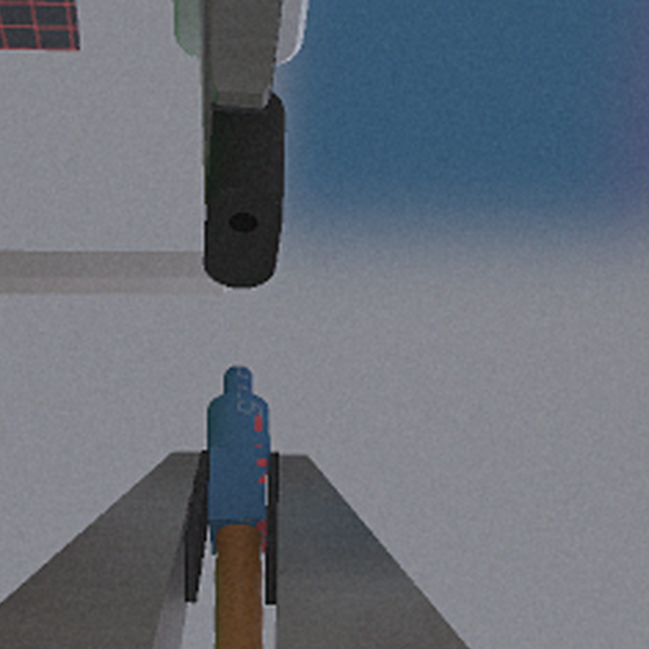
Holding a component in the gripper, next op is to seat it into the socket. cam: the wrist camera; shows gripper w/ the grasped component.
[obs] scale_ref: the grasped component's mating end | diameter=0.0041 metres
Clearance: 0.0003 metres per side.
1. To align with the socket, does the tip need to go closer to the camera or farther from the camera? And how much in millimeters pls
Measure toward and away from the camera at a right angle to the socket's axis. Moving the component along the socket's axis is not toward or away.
0.0 mm
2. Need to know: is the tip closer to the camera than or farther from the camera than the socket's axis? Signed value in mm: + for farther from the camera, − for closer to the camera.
0.0
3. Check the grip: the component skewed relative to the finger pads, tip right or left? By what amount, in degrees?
left, 2°
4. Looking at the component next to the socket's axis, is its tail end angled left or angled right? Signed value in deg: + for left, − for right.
-2
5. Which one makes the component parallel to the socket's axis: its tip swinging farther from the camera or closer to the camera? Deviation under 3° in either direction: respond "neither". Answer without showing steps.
closer
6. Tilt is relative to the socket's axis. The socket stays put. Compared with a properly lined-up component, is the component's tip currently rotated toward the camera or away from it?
The tip is rotated 8° away from the camera.
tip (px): [238, 374]
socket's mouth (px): [243, 222]
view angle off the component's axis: 49°
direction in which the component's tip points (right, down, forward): [-0.01, -0.83, 0.55]
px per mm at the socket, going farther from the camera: 4.4
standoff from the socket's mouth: 28.3 mm
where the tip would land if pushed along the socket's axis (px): [244, 222]
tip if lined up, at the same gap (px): [236, 374]
